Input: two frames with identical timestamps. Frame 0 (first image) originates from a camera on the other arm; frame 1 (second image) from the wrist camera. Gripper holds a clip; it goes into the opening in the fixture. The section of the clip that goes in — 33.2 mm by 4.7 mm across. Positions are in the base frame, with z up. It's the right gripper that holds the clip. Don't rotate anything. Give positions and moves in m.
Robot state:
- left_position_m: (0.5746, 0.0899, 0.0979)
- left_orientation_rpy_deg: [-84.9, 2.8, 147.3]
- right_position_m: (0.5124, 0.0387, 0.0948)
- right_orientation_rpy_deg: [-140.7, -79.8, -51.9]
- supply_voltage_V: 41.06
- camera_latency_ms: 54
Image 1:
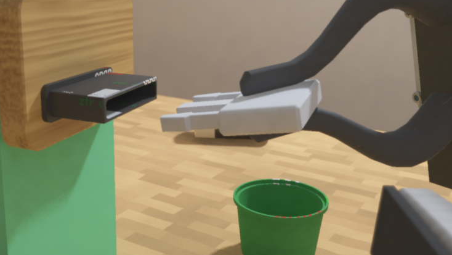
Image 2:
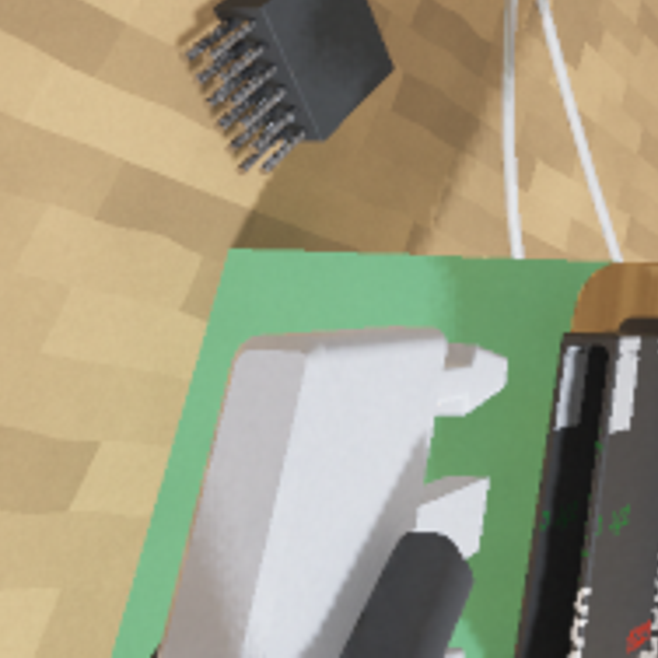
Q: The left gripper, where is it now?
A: (0.5746, 0.0899, 0.0979)

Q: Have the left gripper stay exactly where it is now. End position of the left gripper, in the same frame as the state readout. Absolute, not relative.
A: (0.5746, 0.0899, 0.0979)
